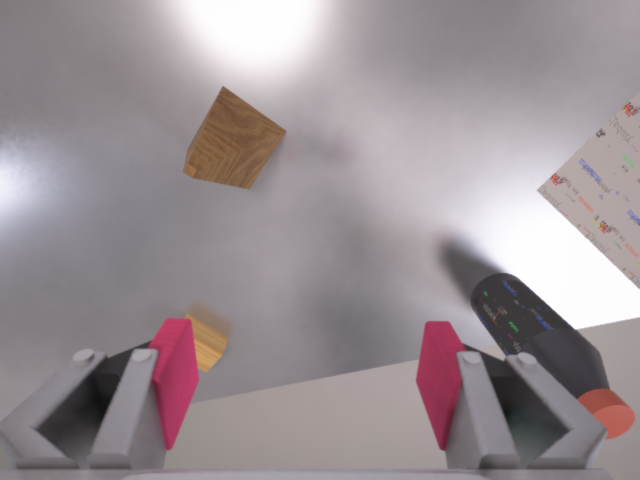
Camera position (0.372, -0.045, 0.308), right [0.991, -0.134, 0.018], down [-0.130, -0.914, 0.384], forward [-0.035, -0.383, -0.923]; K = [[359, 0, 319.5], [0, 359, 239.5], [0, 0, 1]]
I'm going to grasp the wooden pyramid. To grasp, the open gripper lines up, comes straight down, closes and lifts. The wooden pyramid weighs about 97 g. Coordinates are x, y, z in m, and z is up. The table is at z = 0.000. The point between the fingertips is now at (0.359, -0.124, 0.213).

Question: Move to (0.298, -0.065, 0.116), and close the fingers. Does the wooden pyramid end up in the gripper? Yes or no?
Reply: Yes
